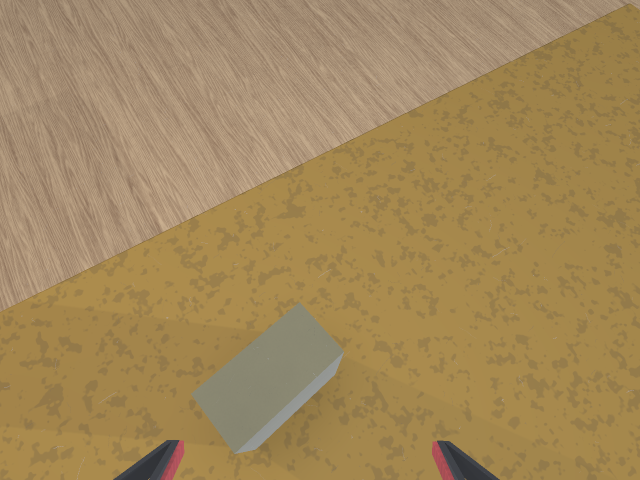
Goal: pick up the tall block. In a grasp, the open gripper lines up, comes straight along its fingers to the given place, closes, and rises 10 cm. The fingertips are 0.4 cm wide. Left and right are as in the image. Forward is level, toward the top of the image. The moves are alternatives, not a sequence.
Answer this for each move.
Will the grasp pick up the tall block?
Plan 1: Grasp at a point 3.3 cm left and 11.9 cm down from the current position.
No.
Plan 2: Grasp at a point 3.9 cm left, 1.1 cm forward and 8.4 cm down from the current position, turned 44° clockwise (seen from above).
Yes.
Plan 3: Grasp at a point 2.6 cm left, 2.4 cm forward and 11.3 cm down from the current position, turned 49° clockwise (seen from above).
Yes.
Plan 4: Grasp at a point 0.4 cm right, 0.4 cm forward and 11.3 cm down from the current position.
No.
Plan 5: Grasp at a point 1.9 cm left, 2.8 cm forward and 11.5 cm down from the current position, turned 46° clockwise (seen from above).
Yes.
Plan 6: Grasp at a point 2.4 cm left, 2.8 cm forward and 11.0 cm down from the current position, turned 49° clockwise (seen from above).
Yes.
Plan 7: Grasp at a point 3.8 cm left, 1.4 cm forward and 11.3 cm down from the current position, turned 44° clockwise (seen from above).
Yes.
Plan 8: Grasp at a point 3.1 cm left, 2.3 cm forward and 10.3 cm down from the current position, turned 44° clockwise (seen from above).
Yes.
